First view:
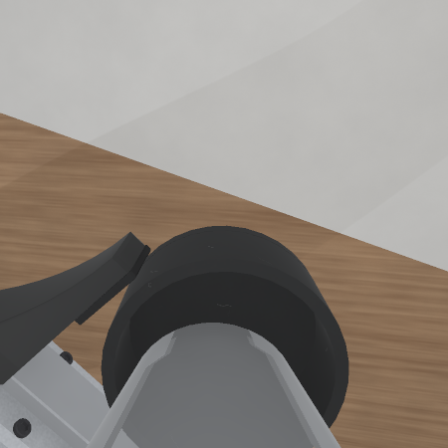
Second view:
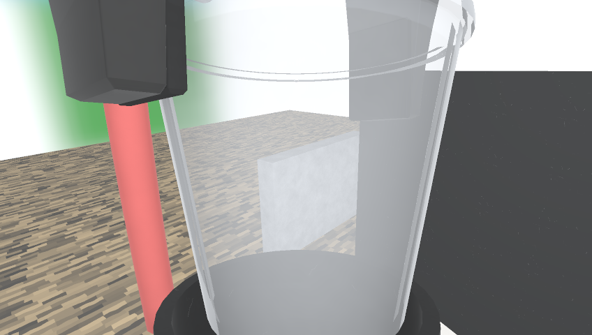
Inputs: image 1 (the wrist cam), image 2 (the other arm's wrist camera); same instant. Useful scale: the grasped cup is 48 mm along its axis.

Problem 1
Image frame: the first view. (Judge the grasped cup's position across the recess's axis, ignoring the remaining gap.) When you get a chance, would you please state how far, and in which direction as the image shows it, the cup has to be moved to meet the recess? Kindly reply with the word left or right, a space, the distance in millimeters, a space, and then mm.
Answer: right 3 mm

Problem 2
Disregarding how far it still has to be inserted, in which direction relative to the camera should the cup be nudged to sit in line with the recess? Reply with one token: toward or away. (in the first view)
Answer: toward

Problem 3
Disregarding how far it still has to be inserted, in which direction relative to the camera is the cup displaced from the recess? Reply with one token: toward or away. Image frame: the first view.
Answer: away
